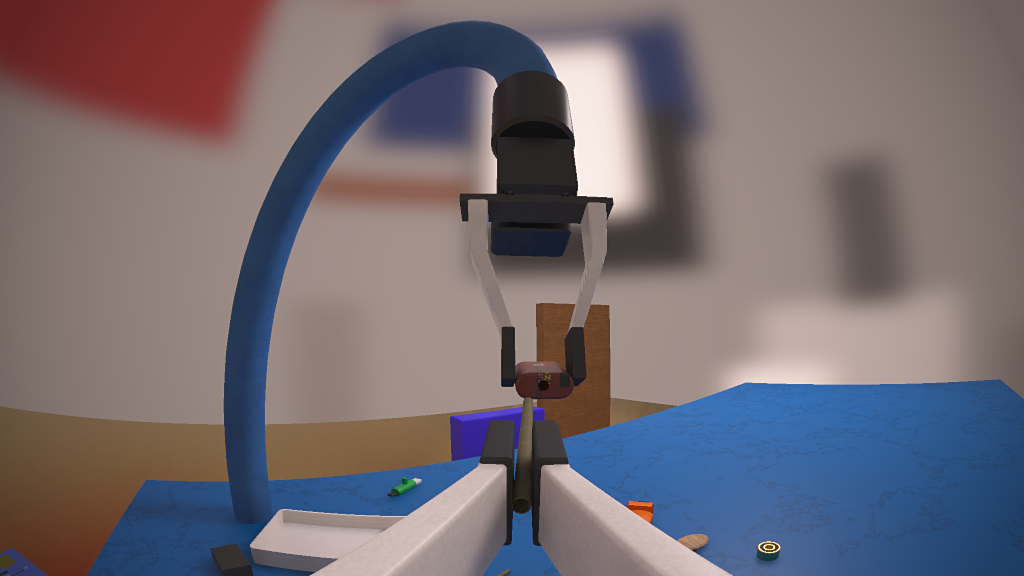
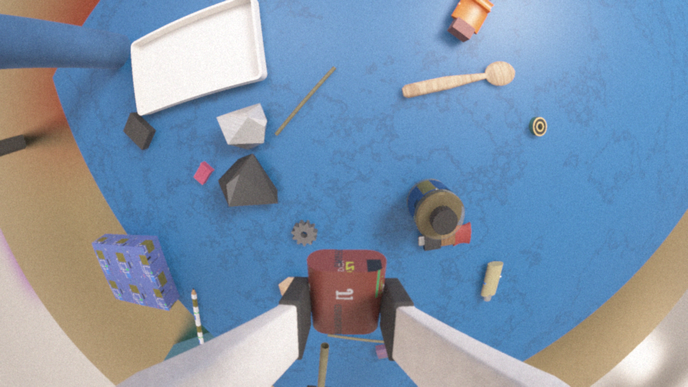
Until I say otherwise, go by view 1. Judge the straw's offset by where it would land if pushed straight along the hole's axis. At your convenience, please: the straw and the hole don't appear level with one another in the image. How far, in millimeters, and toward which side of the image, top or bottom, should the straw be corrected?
Toward the top, 2.8 mm

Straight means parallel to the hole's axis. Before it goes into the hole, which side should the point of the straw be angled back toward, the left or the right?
It should be angled back toward the left.

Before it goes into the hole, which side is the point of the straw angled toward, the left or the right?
It's angled toward the right.

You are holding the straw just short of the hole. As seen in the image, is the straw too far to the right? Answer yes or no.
No

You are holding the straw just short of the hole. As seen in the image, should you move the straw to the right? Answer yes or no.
Yes

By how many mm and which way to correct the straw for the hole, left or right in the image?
9.1 mm right
